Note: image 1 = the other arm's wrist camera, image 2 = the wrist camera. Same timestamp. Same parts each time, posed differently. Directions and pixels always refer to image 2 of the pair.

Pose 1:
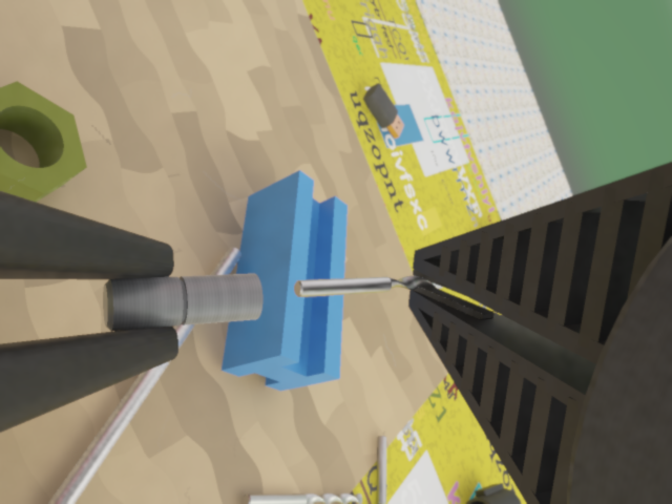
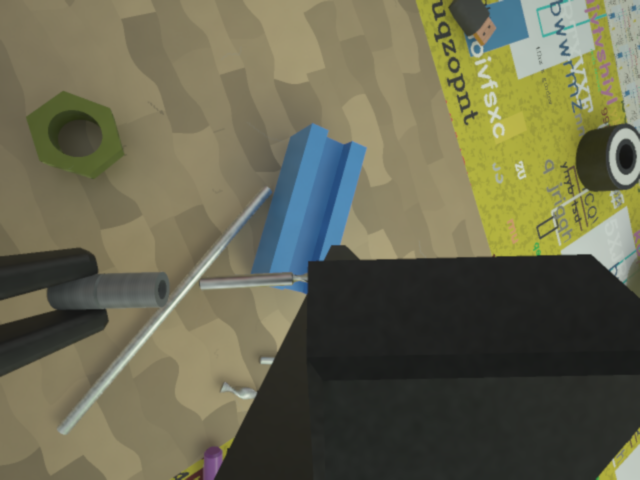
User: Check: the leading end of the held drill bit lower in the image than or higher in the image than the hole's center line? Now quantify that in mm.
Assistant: 1 mm higher
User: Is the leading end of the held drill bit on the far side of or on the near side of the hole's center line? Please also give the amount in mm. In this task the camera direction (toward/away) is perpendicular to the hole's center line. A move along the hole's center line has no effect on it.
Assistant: 0 mm
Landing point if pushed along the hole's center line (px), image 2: (163, 284)

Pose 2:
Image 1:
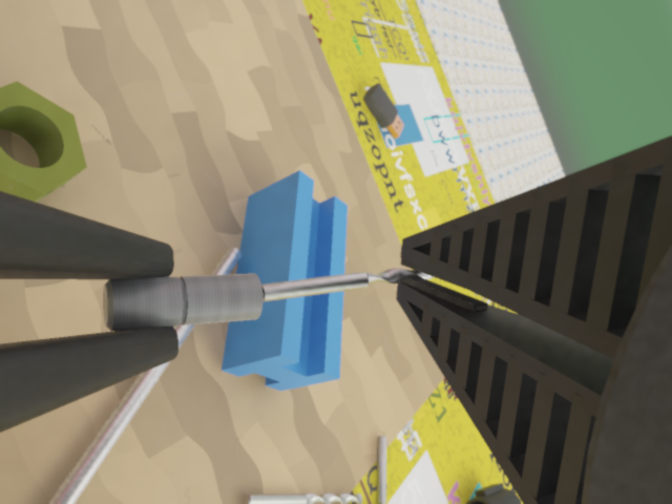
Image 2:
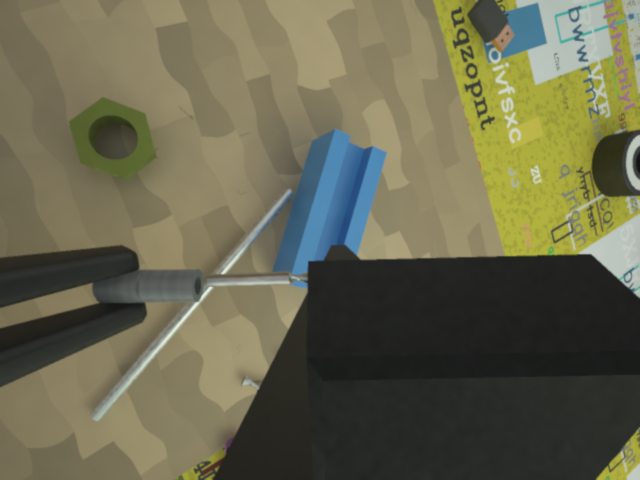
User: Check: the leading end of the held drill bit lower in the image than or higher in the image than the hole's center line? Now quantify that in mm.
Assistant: 1 mm higher
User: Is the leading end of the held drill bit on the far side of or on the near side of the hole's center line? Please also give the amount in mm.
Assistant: 2 mm to the far side
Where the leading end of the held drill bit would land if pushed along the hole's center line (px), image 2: (200, 280)

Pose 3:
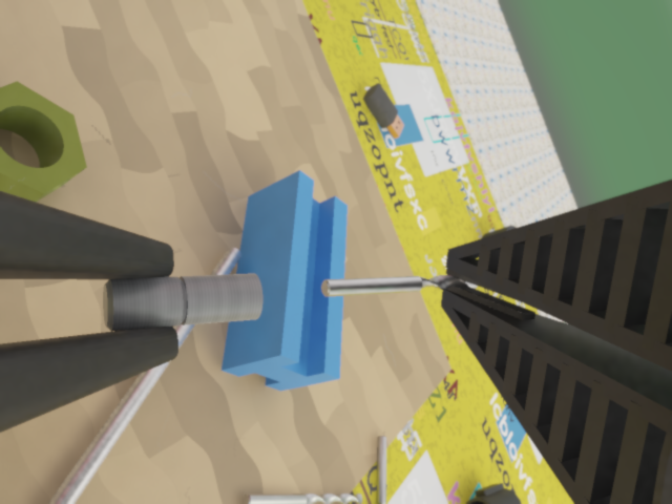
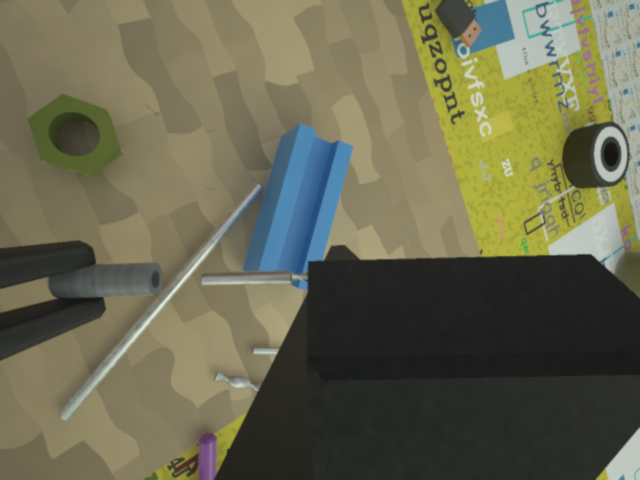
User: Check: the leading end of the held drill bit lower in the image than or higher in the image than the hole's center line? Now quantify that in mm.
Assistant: 1 mm lower
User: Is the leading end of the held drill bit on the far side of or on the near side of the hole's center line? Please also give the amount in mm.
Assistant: 4 mm to the near side
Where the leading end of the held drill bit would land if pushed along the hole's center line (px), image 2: (150, 280)

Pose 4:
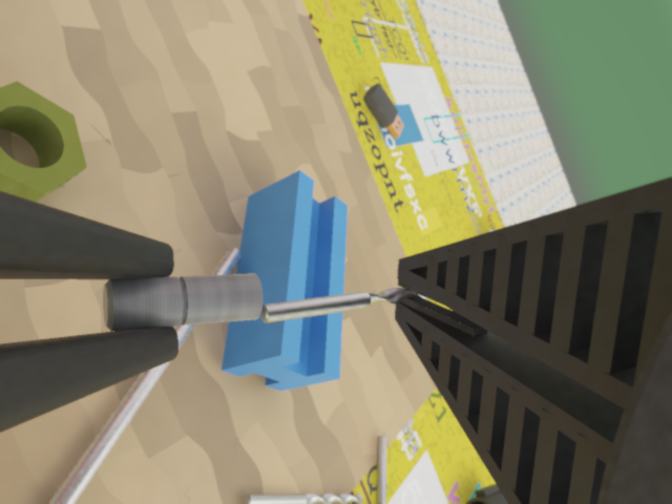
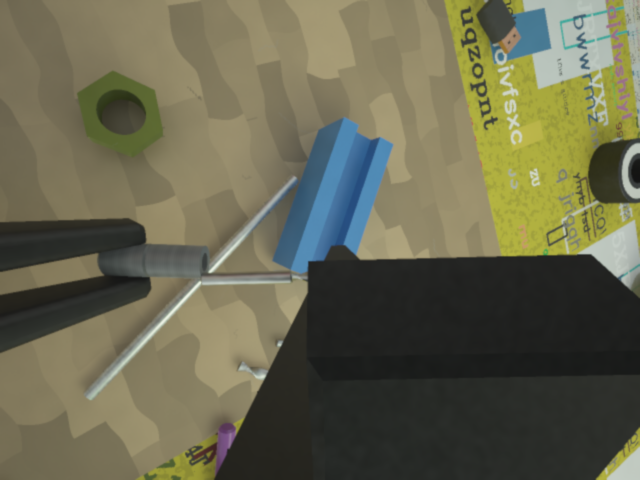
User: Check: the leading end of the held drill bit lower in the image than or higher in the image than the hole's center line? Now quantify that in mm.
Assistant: 5 mm lower
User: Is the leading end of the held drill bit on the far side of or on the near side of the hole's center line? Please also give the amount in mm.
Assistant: 2 mm to the near side
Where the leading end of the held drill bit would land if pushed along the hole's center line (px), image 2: (201, 279)

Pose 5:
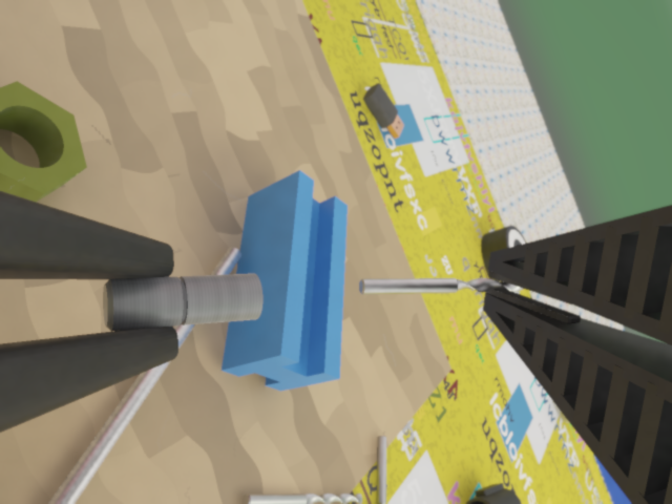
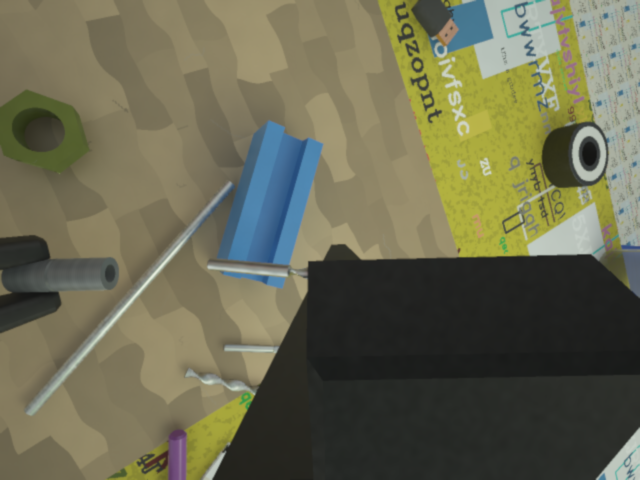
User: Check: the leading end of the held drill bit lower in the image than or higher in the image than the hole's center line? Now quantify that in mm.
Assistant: 2 mm higher
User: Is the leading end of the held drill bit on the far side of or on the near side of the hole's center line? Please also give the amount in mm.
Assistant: 3 mm to the far side
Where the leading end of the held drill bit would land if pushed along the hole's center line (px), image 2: (116, 266)

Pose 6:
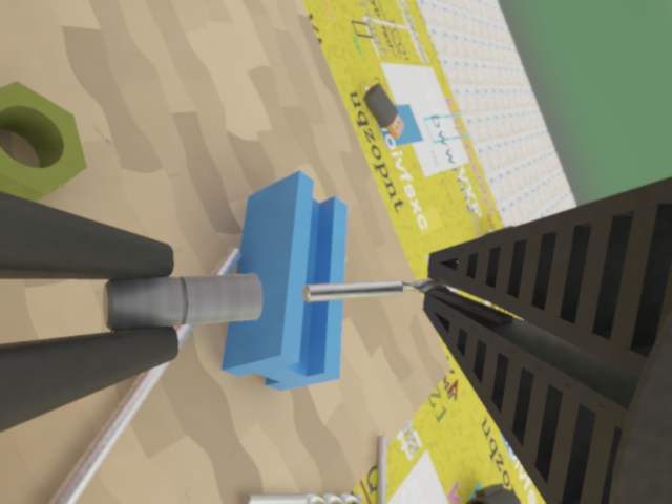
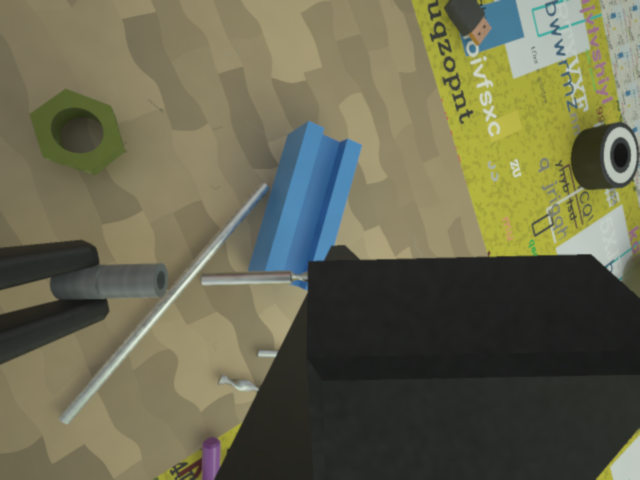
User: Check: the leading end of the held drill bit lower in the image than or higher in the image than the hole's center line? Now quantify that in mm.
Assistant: 0 mm
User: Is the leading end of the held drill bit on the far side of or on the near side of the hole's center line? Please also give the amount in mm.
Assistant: 0 mm
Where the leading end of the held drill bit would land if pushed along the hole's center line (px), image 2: (161, 280)
